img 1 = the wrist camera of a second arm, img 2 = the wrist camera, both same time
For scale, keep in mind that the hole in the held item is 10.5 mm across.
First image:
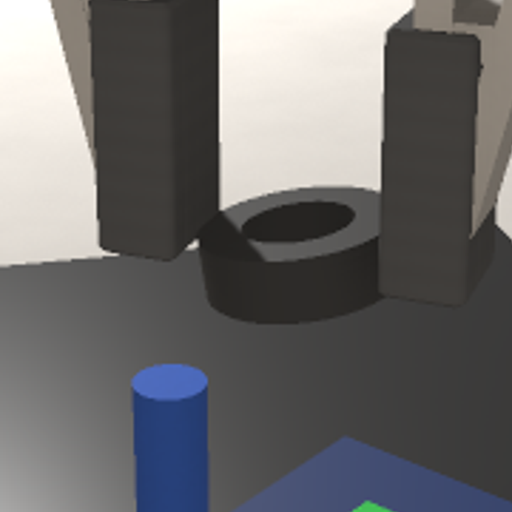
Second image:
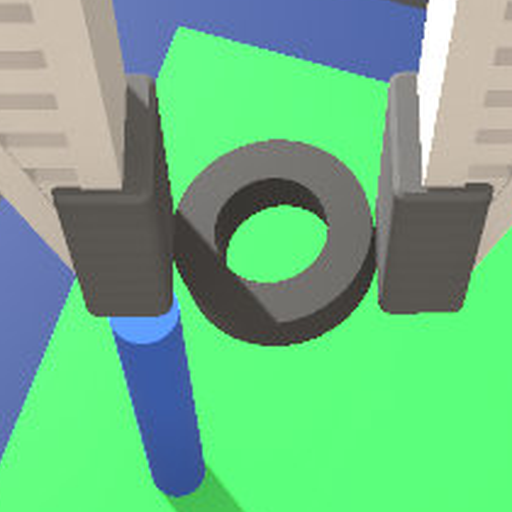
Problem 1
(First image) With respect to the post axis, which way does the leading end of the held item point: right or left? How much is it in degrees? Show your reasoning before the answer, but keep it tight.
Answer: Leading end at (307, 283)
10 mm back along its center line: (292, 181)
If it were straight, that would be at (308, 182)
The difference has a component of 15.9 px left
At about 11.08 px/mm, that's 15.9 / 11.08 = 1.4 mm
Its back end leans asin(1.4 / 10) = 8° that way, so its leading end points right
Answer: 8° right

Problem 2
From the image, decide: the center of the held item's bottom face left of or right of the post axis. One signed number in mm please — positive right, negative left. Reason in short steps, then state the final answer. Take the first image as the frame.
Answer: Leading end at (307, 283), post at (169, 381)
Gap along the axis ≈ 13.0 mm
Pushed straight on, it lands at (305, 407)
Its miss has a component of 135.8 px right
Scale that way ≈ 10.36 px/mm
Offset = 135.8 / 10.36 = 13.1 mm
Answer: +13.1

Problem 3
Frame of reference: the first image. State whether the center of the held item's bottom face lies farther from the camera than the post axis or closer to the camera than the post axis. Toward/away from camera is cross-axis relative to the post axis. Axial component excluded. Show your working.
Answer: The first image: leading end at (307, 283), post at (169, 381)
The second image: leading end at (280, 256), post at (143, 310)
Let g be the gap along the axis, d the offset away from the first image's camera, and s the offset to the right in the first image
s ≈ 13.1 mm
In the first image it looks 8.6 mm out along the axis: 0.88 g + 0.47 d - 0.02 s = 8.6
In the second image it looks 2.2 mm out along the axis: 0.4 g + 0.91 d + 0.15 s = 2.2
Solving: g = 13.0 mm, d = -5.4 mm
Answer: closer
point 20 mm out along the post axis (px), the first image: (165, 191)
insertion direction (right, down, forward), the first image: [-0.01, 0.93, 0.36]
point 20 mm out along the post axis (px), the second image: (124, 225)
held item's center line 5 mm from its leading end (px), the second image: (272, 234)
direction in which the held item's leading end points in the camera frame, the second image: [0.13, 0.40, 0.90]
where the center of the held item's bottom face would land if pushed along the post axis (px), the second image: (281, 308)
